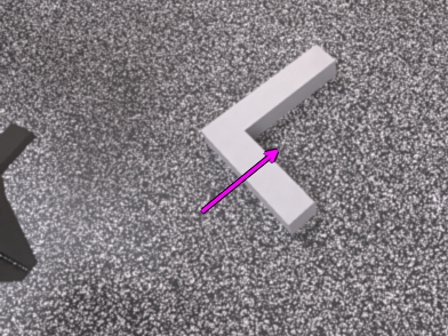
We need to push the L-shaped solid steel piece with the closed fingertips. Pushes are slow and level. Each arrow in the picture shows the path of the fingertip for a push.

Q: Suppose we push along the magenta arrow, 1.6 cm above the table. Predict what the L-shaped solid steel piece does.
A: It slides, and turns counterclockwise by about 15° (seen from above).

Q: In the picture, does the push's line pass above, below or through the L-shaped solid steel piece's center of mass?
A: Below it

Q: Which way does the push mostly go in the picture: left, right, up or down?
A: right

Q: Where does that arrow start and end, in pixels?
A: From (203, 210) to (276, 151)
